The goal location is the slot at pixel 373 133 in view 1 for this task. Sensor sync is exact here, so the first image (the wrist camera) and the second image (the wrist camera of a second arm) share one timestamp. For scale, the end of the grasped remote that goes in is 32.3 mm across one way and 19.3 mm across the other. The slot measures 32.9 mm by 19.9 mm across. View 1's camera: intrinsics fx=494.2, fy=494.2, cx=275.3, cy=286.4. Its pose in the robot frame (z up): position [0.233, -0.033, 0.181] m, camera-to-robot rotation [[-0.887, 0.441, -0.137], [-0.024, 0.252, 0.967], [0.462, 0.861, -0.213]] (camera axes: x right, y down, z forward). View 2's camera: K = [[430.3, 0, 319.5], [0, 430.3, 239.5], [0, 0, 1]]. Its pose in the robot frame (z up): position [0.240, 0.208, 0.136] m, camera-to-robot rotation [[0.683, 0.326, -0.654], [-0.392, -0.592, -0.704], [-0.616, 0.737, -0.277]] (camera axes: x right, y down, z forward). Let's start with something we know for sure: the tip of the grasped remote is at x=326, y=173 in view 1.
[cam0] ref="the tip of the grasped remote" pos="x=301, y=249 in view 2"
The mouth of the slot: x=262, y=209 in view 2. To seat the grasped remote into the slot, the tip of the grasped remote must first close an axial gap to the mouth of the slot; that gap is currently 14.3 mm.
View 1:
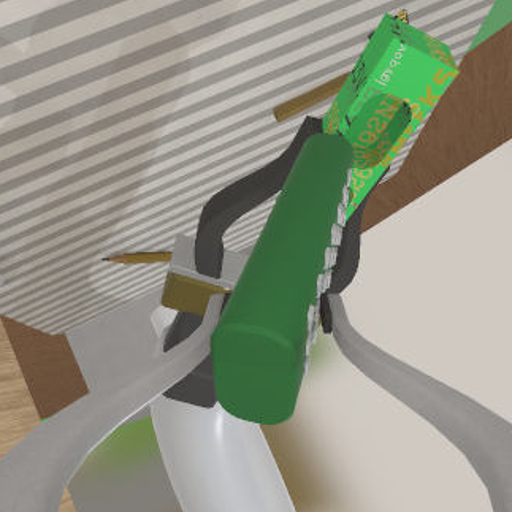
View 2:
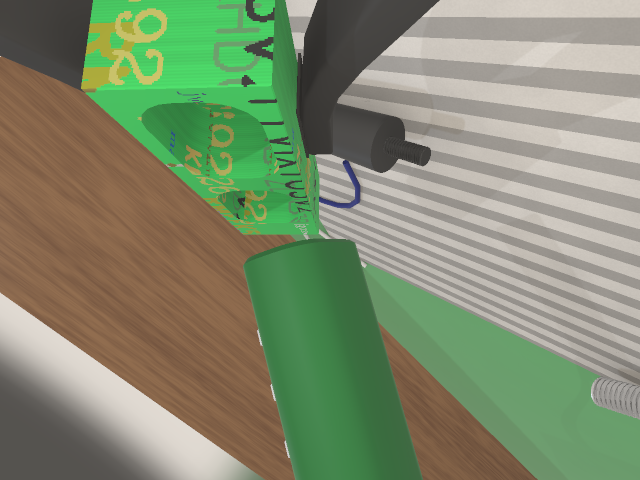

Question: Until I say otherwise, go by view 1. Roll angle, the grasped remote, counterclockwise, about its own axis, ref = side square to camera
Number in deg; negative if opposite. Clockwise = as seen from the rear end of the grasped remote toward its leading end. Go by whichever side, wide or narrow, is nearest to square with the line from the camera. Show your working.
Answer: Across its leading end, its midline runs from x=304, y=171 to x=348, y=176
Square to the camera, that would run from x=305, y=166 to x=347, y=181
So it's rolled about 13° counterclockwise
Answer: 13
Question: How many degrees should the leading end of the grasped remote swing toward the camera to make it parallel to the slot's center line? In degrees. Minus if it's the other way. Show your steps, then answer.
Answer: Leading end at x=326, y=173
50 mm back along its center line: x=300, y=246
If it were straight, that would be at x=333, y=271
The difference has a component of 24.8 px toward the camera
At about 2.25 px/mm, that's 24.8 / 2.25 = 11.0 mm
Its rear end leans asin(11.0 / 50) = 13° that way, so its leading end points away from the camera
Answer: 13
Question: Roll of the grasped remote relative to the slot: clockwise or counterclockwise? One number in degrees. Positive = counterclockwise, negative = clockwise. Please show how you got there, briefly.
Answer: Across its leading end, its midline runs from x=304, y=171 to x=348, y=176
Matched to the slot, that would run from x=306, y=162 to x=345, y=184
So it's rolled about 25° counterclockwise
Answer: 25
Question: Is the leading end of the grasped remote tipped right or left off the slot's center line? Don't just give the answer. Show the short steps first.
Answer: Leading end at x=326, y=173
50 mm back along its center line: x=300, y=246
If it were straight, that would be at x=333, y=271
The difference has a component of 27.9 px left
At about 3.24 px/mm, that's 27.9 / 3.24 = 8.6 mm
Its rear end leans asin(8.6 / 50) = 10° that way, so its leading end points right
Answer: Right
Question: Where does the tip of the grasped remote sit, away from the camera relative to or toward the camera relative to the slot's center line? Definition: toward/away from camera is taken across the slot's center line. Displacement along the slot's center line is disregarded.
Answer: Away
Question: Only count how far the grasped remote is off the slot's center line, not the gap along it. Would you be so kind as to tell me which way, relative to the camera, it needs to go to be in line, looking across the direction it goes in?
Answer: Toward the camera
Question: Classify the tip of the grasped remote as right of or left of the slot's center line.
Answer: Left
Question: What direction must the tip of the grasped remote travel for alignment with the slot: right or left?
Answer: Right
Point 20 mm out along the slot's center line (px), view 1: x=379, y=165
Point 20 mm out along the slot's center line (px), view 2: x=259, y=280
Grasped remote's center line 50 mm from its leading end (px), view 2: x=360, y=466
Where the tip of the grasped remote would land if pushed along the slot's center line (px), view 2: x=303, y=192
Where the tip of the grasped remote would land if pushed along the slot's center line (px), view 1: x=324, y=151
